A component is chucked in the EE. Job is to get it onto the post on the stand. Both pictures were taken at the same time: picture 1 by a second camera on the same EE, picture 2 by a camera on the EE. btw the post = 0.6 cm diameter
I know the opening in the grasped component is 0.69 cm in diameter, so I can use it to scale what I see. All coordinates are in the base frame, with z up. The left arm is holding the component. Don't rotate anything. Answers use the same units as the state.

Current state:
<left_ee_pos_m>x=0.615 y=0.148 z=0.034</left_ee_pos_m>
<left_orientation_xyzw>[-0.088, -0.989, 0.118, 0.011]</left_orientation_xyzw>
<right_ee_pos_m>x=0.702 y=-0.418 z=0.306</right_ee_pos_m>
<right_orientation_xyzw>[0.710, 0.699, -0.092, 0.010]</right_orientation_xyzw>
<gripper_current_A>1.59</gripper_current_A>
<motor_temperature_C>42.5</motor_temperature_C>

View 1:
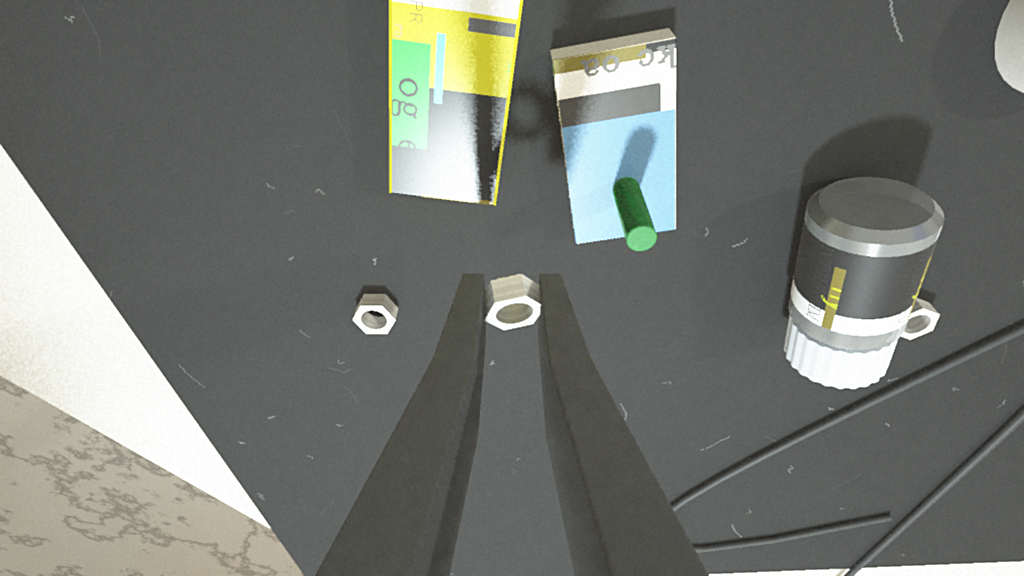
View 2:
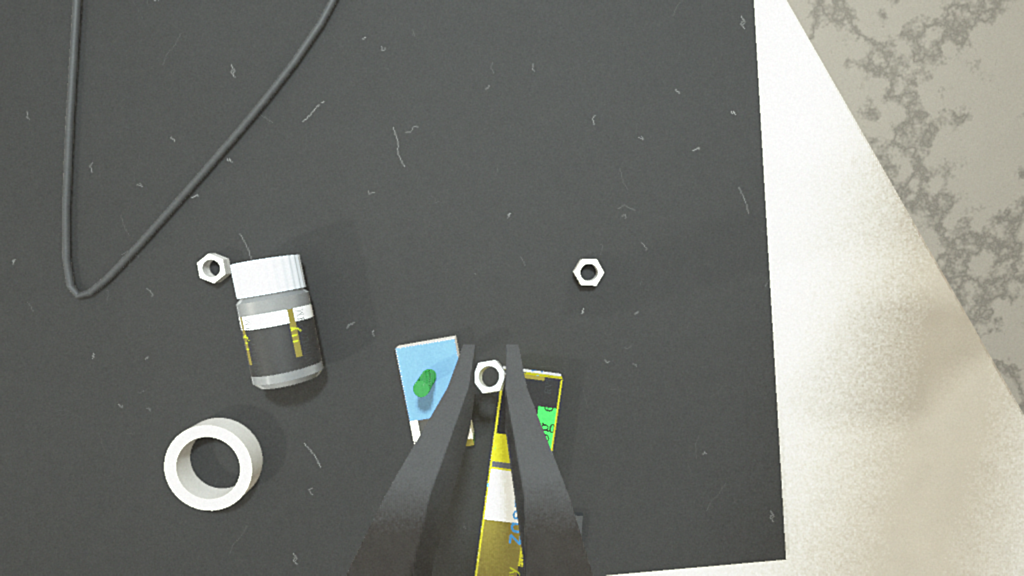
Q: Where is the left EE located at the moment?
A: x=0.615 y=0.148 z=0.034

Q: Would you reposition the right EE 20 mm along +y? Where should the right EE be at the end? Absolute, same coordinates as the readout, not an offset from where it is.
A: x=0.702 y=-0.398 z=0.306

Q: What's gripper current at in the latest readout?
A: 1.59 A
